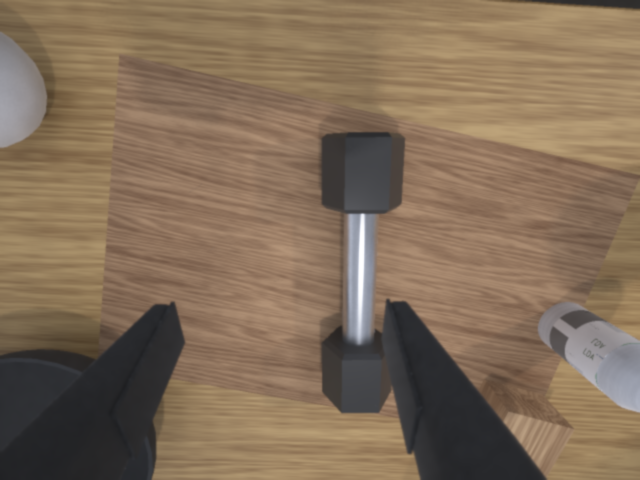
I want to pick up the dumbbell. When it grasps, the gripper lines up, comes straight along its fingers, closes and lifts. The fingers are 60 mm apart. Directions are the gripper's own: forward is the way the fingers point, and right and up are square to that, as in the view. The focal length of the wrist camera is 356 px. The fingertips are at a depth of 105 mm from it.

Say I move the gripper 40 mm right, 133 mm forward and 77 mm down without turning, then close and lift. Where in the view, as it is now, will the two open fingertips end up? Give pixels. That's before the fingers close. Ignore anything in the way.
(316, 274) and (398, 273)

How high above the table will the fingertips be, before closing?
22 mm

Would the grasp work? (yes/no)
yes
